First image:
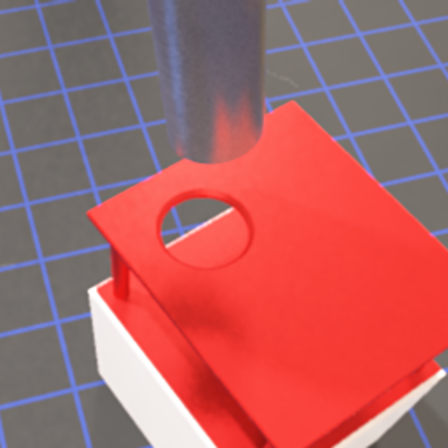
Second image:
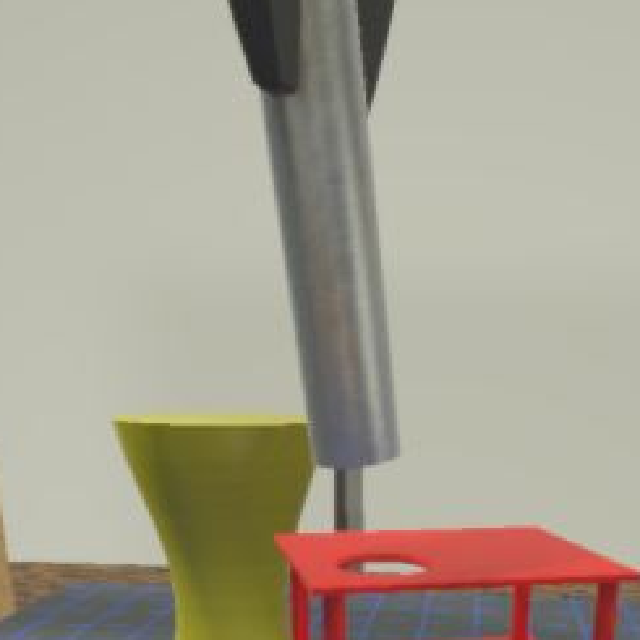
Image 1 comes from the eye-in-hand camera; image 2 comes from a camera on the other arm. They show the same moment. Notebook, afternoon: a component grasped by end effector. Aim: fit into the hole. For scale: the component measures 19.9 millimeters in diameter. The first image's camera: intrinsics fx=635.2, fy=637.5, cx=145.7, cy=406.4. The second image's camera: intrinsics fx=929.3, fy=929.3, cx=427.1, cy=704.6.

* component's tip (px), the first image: x=216, y=129
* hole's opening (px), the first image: x=205, y=228
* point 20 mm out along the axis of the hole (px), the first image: x=214, y=166
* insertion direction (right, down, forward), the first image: [-0.01, 0.38, 0.92]
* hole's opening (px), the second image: x=383, y=563
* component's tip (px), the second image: x=356, y=456
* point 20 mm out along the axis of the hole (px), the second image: x=383, y=474
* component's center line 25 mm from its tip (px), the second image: x=342, y=338
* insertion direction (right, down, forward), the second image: [-0.02, 0.94, 0.35]
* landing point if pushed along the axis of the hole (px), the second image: x=357, y=561
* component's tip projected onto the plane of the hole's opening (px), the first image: x=204, y=206
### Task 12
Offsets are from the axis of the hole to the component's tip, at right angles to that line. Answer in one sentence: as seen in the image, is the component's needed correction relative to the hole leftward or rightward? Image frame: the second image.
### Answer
Its needed correction is rightward.
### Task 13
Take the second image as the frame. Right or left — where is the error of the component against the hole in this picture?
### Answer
Left
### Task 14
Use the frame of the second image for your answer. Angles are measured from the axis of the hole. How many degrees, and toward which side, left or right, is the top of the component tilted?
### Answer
6 degrees, left
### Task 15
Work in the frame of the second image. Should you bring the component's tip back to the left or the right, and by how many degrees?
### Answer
The left, 6°
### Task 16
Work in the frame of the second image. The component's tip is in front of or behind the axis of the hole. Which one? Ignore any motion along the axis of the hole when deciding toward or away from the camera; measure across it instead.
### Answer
behind
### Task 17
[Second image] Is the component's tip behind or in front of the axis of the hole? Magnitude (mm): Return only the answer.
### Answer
2.6 mm behind
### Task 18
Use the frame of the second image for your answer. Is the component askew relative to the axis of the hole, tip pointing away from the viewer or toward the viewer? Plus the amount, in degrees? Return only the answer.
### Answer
8° away
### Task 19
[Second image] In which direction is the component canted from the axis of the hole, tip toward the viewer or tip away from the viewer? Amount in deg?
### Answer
8° away
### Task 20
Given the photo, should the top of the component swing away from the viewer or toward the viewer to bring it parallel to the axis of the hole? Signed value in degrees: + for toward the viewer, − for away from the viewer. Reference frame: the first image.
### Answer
1
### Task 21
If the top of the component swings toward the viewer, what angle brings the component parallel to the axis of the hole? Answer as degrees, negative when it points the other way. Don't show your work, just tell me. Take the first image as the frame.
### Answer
1
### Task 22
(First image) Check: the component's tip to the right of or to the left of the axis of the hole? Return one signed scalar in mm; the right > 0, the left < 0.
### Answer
-0.8
